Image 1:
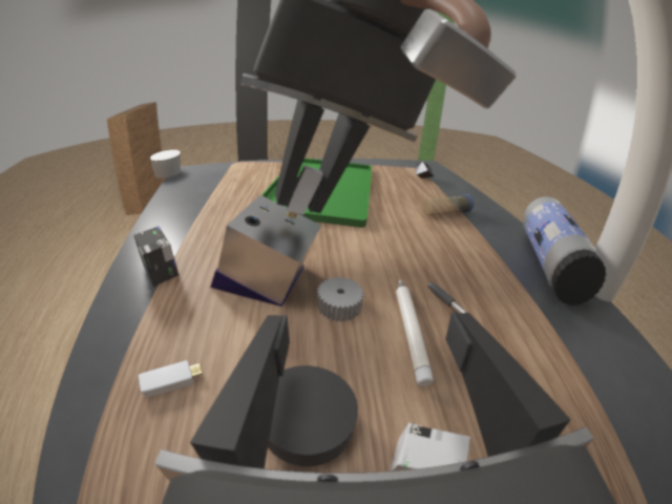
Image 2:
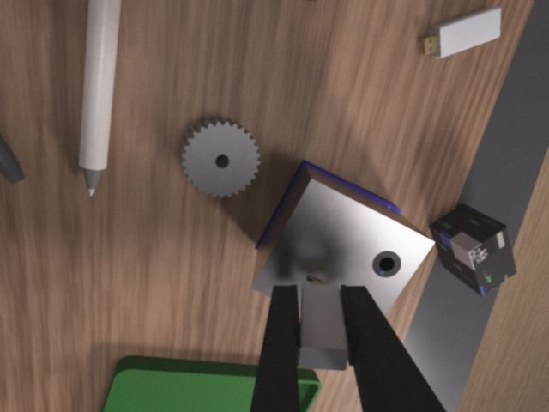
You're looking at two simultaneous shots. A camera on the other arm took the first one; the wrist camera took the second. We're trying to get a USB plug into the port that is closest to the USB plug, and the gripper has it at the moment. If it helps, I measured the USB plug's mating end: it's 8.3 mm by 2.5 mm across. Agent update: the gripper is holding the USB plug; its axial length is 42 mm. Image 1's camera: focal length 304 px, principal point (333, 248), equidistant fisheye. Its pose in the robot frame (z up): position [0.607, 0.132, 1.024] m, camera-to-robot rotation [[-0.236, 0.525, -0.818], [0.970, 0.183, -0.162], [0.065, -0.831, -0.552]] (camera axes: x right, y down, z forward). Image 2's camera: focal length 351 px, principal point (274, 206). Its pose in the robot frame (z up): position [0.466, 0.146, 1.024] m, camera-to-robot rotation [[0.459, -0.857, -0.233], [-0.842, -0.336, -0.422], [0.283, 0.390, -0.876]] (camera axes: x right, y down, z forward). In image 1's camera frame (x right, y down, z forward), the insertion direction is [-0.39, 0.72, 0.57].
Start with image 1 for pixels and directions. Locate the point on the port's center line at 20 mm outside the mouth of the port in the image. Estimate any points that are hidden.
(297, 201)
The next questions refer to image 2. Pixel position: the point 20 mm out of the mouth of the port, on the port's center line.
(320, 305)
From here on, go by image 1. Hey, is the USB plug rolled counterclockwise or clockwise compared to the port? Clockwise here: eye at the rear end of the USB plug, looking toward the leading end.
counterclockwise
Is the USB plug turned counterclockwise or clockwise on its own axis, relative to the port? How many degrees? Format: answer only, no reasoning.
counterclockwise, 27.6°
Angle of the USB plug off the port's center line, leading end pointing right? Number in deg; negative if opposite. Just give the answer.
-2.9
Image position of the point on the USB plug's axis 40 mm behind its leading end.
(312, 172)
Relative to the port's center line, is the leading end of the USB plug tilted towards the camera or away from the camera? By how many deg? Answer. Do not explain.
towards, 5.9°
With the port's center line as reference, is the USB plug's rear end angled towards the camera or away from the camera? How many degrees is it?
away, 5.9°
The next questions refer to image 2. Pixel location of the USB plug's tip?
(319, 283)
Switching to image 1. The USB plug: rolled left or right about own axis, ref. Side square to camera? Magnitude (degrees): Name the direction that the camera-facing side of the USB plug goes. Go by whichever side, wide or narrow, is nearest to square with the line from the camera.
Can't tell exactly from this view: probably between 1.0° left and 41.0° right. A closer look or another angle would help.
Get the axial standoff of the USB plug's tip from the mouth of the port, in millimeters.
6 mm
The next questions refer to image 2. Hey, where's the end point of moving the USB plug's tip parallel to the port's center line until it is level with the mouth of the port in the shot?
(318, 277)
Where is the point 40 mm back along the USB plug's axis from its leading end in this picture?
(323, 353)
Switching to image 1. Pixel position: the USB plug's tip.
(290, 217)
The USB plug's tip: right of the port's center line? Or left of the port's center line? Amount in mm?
0 mm
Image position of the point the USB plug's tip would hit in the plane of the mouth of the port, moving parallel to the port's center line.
(288, 223)
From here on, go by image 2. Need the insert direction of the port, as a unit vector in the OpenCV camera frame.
[0.02, -0.26, 0.97]
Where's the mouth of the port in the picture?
(315, 280)
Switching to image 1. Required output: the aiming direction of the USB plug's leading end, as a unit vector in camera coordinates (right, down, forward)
[-0.44, 0.76, 0.48]
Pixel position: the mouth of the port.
(289, 222)
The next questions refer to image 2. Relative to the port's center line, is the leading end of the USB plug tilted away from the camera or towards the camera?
towards
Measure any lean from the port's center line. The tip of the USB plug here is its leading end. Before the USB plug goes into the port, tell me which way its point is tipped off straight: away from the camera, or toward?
Toward
